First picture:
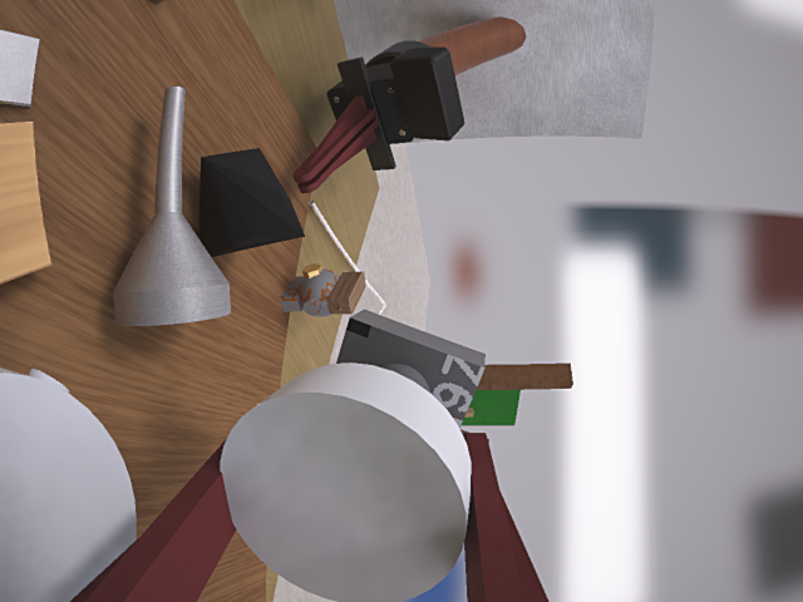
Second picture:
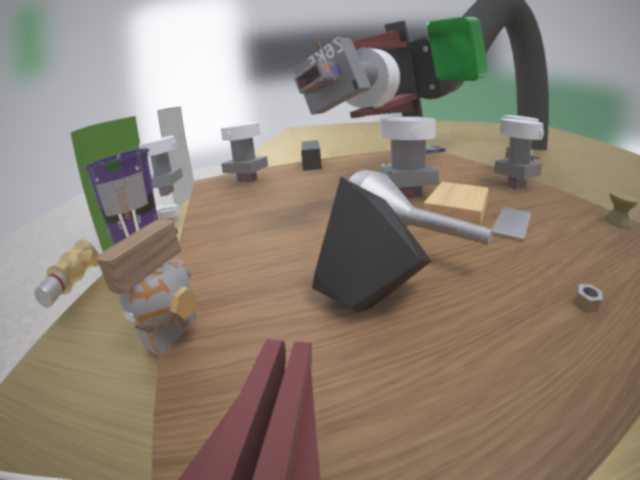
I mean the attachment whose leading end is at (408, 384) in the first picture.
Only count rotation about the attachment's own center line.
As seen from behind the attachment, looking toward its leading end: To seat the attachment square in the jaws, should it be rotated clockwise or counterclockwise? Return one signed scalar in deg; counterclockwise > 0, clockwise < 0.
+17
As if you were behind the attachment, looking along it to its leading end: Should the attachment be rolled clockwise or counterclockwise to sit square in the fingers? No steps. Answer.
Counterclockwise
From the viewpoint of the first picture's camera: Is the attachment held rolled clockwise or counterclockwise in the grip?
Clockwise
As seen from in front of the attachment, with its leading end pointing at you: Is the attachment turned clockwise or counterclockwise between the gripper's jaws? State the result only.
Counterclockwise
